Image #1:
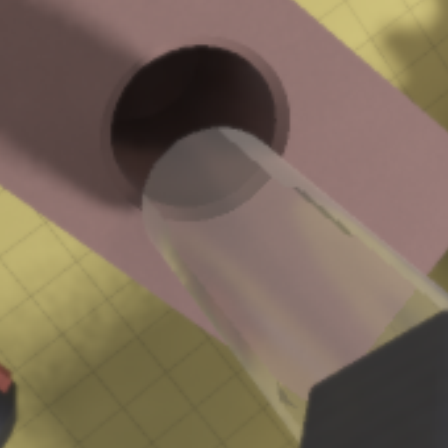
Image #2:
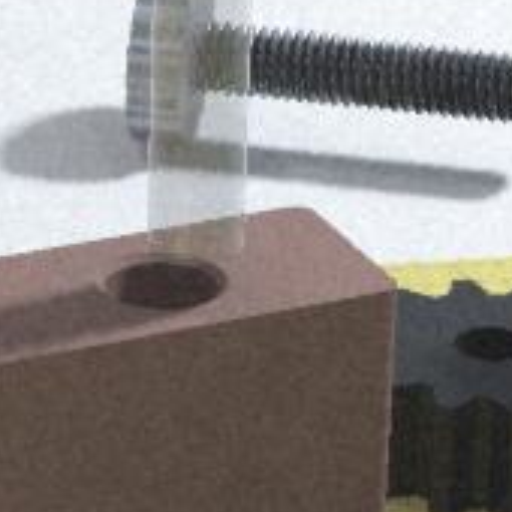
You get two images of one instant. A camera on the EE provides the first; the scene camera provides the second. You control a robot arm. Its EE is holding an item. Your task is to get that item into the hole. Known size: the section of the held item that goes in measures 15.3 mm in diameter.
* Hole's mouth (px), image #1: (197, 129)
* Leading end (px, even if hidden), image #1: (211, 195)
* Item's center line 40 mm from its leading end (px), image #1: (340, 331)
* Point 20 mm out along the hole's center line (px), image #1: (243, 180)
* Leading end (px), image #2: (195, 247)
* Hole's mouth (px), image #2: (161, 280)
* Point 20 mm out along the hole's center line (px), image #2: (165, 164)
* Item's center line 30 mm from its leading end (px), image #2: (200, 68)
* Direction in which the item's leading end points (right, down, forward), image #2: [-0.04, 0.95, 0.30]
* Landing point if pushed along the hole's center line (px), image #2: (194, 287)
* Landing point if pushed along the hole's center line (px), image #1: (197, 177)

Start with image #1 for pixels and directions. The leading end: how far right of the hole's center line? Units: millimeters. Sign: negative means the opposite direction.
0

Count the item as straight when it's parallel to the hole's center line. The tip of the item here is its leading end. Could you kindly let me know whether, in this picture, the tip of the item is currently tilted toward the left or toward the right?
The tip is tilted toward the left.

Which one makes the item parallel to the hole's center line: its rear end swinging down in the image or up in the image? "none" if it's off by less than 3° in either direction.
none

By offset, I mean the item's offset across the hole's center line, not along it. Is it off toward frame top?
No

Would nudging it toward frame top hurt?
No
